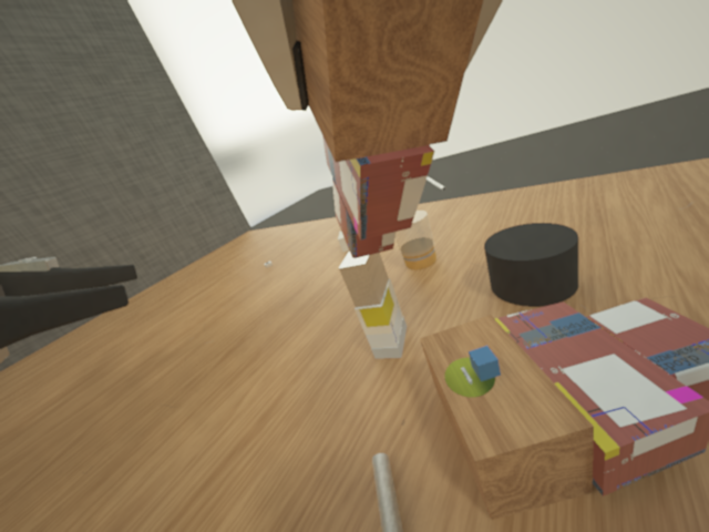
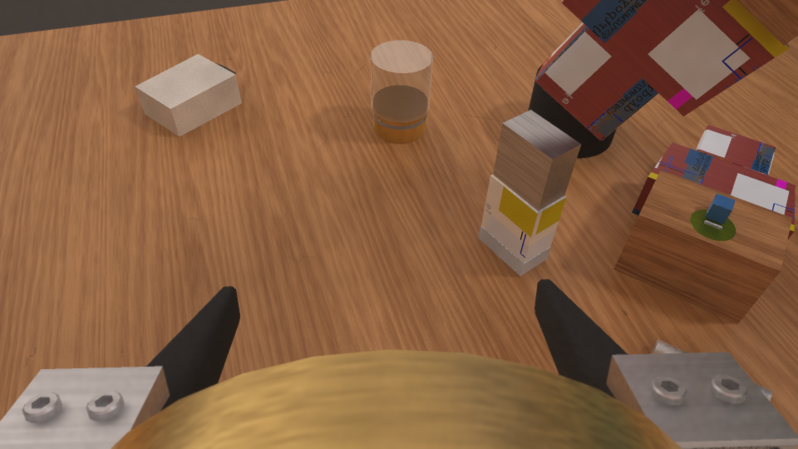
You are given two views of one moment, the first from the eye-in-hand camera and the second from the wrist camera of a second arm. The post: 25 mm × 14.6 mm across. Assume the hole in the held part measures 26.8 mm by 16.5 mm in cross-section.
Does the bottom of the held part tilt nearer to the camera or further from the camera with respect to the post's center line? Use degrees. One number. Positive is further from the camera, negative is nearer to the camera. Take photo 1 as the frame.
29

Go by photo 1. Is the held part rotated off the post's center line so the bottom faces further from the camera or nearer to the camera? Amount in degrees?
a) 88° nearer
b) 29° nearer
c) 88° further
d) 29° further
d

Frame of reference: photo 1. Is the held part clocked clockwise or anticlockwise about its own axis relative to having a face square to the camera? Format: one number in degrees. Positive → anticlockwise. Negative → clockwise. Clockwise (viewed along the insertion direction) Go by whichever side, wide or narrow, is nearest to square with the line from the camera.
19

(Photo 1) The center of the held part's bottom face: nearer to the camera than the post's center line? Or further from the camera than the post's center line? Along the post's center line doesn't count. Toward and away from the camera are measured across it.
nearer

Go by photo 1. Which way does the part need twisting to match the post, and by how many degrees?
Clockwise, 29°

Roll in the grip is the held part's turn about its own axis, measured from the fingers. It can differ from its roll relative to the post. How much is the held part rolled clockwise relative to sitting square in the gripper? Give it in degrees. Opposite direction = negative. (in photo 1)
-18

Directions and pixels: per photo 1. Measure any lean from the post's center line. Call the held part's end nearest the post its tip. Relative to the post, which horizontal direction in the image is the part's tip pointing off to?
Left

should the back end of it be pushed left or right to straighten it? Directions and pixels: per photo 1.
left

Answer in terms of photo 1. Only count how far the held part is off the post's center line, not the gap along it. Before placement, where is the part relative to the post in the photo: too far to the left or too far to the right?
It's too far to the right.

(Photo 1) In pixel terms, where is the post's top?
x=358, y=254

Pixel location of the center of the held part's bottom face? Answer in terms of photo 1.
x=363, y=231

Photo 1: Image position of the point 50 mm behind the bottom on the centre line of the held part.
x=364, y=129

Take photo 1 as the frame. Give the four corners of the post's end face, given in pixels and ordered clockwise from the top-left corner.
x=352, y=246, x=375, y=241, x=365, y=263, x=338, y=268

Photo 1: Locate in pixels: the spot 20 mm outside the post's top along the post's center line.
x=344, y=219

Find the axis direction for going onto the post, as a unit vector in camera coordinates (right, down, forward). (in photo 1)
[0.34, 0.85, 0.41]

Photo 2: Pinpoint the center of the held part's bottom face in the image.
x=571, y=100

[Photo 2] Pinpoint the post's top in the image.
x=541, y=133

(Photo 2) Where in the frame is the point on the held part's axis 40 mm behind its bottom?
x=668, y=10

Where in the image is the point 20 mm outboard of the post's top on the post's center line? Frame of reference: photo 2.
x=553, y=85

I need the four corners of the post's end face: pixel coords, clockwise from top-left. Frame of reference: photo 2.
x=502, y=123, x=530, y=109, x=581, y=144, x=552, y=159

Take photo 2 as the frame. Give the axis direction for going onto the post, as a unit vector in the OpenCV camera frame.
[-0.02, 0.69, 0.73]

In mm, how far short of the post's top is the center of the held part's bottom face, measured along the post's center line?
12.6 mm

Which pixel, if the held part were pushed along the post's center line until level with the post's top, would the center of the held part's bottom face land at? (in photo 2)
x=563, y=129

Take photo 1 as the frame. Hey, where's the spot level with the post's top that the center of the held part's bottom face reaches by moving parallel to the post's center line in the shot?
x=371, y=253
